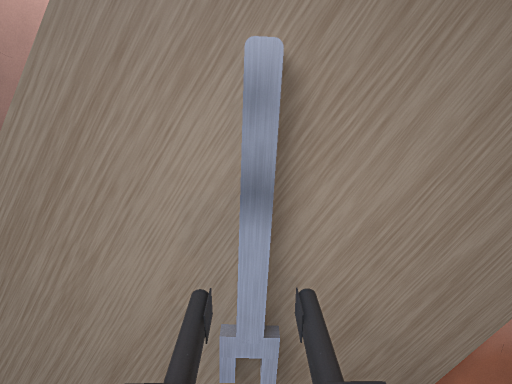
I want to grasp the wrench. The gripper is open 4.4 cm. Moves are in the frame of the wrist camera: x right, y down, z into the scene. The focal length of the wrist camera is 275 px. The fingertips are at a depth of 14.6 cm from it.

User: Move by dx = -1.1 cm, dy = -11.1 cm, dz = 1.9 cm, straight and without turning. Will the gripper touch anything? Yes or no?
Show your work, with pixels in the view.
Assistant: Path of the gripper's tip: (253, 300) to (236, 102)
Height above the table: 3.1 cm to -2.3 cm
After 6.6 cm, a finger hits the table at (283, 165).
Answer: Yes
